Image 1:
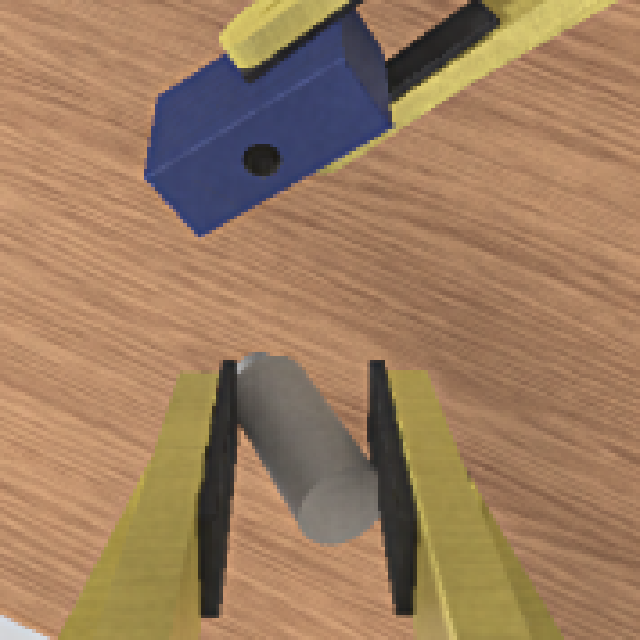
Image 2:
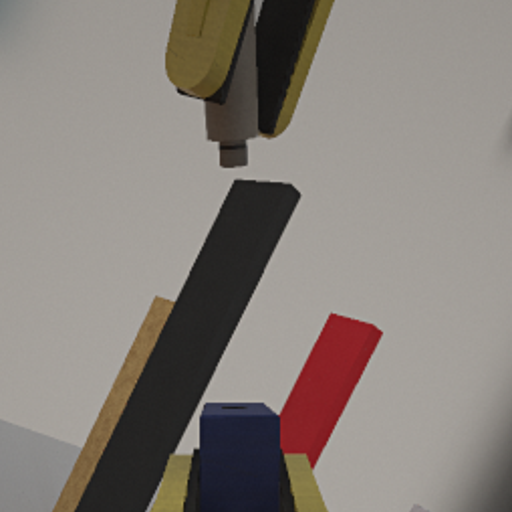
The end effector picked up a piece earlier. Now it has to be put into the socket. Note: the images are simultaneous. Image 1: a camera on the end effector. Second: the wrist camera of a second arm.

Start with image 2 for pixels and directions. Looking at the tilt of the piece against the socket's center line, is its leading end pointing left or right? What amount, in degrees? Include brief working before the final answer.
Leading end at (234, 165)
10 mm back along its center line: (231, 111)
If it were straight, that would be at (233, 114)
The difference has a component of 2.6 px left
At about 4.89 px/mm, that's 2.6 / 4.89 = 0.5 mm
Its back end leans asin(0.5 / 10) = 3° that way, so its leading end points right
So: right, 3°
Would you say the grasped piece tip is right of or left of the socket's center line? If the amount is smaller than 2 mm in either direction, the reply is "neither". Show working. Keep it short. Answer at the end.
Leading end at (234, 165), socket at (234, 407)
Gap along the axis ≈ 50.5 mm
Pushed straight in, it lands at (235, 407)
Its miss has a component of 0.9 px right
Scale that way ≈ 4.48 px/mm
Offset = 0.9 / 4.48 = 0.2 mm
So: neither
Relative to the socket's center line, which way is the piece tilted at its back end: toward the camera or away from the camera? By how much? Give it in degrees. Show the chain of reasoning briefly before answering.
If it were straight, the piece would be seen about 107° from end-on
It's seen about 84° from end-on
Its back end leans 107 - 84 = 23° toward the camera, so its leading end points away from the camera
So: toward, 23°
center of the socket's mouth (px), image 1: (262, 160)
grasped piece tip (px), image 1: (255, 370)
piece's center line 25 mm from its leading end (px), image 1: (328, 483)
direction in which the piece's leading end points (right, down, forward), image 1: [-0.37, -0.51, 0.77]
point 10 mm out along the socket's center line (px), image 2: (234, 362)
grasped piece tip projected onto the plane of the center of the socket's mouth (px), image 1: (261, 159)
